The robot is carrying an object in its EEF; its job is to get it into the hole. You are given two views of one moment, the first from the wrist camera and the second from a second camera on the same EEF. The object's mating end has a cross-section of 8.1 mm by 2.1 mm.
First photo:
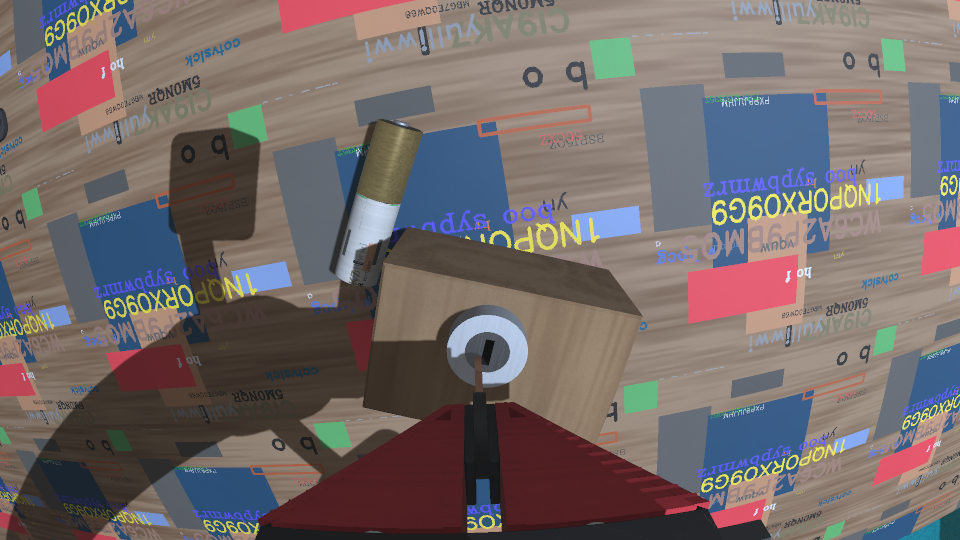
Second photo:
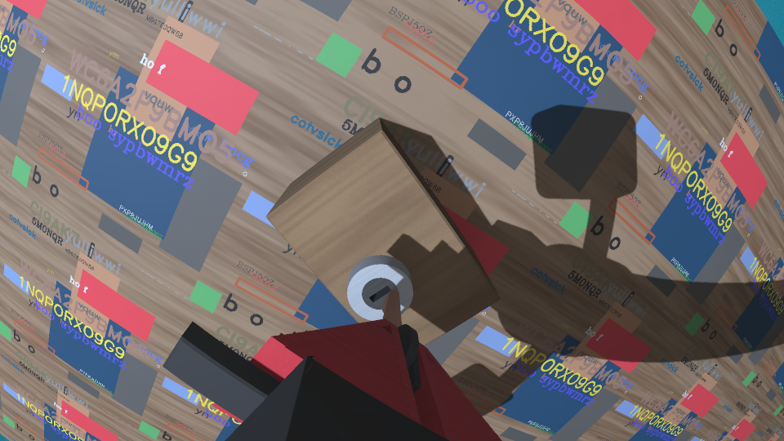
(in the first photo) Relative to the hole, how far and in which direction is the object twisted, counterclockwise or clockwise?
It's twisted 14° counterclockwise.
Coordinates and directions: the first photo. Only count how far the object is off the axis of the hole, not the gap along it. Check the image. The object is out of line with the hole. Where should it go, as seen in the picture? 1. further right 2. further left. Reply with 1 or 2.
1
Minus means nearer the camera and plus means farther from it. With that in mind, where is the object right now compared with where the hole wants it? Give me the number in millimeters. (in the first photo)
+2 mm
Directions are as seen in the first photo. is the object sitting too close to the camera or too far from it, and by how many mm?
too far from the camera, 2 mm
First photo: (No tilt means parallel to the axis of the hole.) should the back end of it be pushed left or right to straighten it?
left
